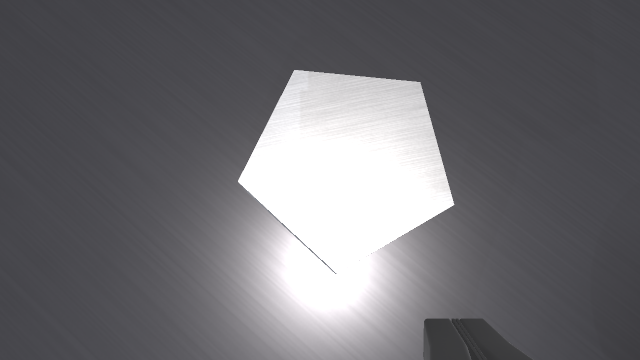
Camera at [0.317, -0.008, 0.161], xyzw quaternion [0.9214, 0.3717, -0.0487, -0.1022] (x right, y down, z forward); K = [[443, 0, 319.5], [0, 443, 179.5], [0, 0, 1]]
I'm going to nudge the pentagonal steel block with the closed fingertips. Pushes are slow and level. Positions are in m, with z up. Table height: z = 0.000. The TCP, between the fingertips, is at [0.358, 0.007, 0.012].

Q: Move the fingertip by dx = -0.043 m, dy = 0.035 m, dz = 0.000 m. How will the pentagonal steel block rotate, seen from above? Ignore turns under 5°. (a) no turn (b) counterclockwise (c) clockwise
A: b

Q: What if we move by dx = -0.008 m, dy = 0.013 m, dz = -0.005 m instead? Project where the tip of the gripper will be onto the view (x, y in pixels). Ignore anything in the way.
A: [456, 291]

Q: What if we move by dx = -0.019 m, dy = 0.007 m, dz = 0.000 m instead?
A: [424, 281]

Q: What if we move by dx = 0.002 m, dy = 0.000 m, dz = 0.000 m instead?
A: [459, 344]

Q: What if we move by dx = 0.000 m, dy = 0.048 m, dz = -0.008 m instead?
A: [537, 232]
